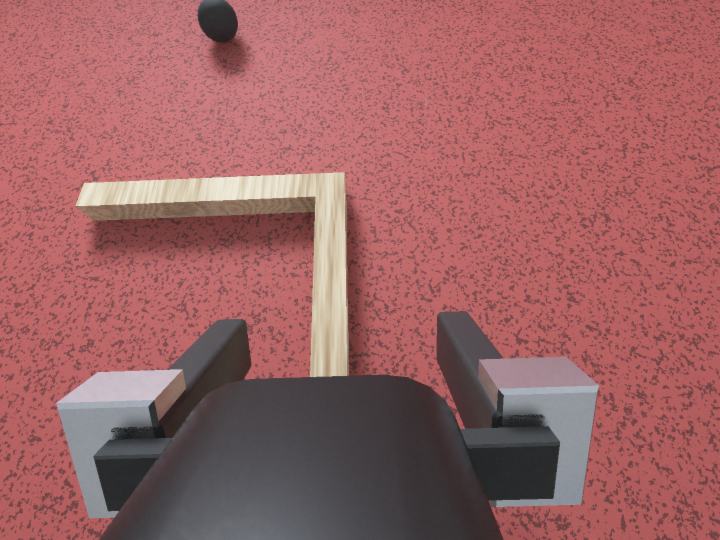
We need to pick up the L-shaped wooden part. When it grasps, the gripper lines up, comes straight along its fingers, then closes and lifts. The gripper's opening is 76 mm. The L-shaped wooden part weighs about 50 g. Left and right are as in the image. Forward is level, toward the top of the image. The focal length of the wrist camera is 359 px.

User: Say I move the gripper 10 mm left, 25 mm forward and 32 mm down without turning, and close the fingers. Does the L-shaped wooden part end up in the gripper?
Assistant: Yes.

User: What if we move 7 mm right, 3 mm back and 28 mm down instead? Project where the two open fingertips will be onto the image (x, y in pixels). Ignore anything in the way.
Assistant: [280, 363] and [441, 357]

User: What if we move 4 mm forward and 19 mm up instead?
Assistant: [235, 319] and [443, 312]

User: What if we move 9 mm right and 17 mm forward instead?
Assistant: [276, 303] and [454, 296]

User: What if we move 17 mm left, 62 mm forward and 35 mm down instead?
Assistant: [252, 251] and [385, 246]

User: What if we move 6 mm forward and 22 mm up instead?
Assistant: [233, 310] and [444, 303]

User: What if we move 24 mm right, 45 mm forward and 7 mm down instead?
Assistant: [317, 253] and [476, 247]

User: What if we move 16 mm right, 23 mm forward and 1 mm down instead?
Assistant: [294, 291] and [469, 285]
